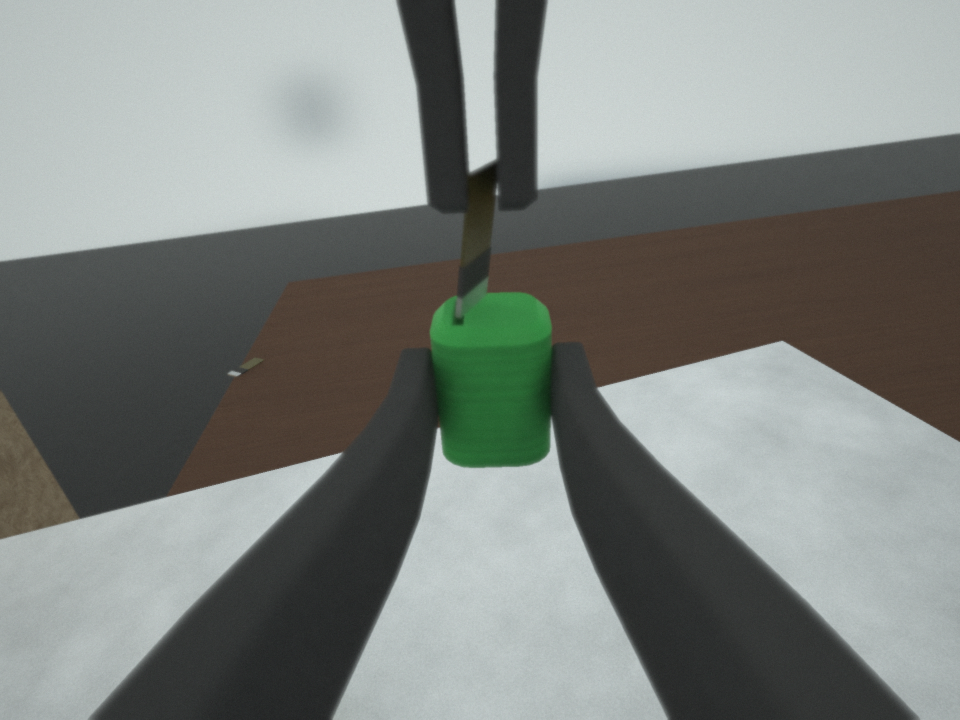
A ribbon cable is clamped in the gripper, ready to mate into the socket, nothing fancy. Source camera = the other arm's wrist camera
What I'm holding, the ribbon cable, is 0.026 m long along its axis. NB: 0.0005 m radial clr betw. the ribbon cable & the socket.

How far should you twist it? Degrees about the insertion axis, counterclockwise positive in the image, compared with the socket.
+25

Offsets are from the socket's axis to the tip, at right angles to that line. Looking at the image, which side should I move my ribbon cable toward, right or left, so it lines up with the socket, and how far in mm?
Left, 2 mm

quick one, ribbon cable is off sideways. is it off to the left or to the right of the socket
to the right

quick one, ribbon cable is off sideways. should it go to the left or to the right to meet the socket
to the left

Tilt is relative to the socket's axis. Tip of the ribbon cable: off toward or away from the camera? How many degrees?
Away, 7°

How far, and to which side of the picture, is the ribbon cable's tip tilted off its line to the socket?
8° to the left

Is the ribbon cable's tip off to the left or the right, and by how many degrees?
The left, 8°

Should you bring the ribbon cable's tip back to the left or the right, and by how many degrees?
The right, 8°

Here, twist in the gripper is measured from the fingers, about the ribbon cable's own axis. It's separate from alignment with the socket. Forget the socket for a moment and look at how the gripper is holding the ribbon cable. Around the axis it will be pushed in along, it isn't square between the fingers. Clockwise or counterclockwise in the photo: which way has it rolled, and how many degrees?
clockwise, 26 degrees

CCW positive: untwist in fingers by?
+26°

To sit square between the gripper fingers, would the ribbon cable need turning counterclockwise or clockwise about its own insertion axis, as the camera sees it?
Counterclockwise
